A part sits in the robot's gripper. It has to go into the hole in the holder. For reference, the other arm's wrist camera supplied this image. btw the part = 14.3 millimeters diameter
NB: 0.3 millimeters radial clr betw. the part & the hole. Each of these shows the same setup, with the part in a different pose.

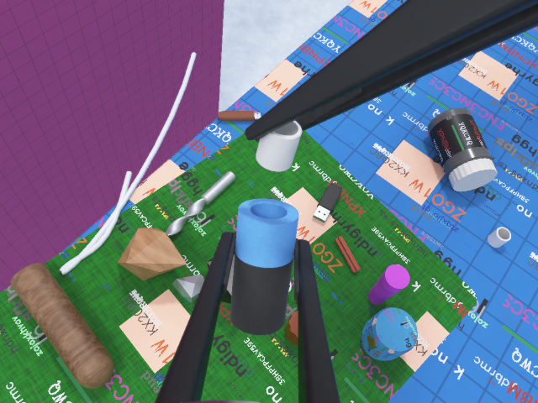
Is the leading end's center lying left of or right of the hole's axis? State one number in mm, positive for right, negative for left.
-0.2
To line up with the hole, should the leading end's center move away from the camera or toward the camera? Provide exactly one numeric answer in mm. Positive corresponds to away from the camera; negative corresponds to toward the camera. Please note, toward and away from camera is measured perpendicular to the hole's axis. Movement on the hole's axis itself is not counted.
-1.7
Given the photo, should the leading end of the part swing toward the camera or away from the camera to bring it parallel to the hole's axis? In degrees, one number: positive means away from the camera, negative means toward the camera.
-19
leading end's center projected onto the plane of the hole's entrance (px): [268, 209]
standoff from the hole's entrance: 21.3 mm

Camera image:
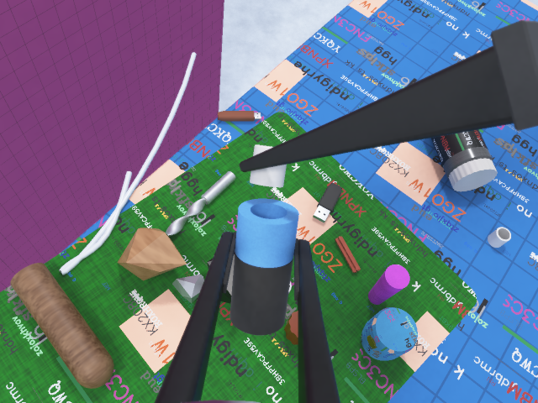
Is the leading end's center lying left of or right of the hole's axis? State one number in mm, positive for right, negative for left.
-2.1
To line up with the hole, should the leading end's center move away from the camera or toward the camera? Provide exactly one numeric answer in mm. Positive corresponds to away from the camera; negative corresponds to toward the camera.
-13.0
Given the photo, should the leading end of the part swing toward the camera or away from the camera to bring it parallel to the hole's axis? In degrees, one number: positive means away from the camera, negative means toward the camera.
16
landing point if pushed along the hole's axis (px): [265, 197]
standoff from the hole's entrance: 6.1 mm
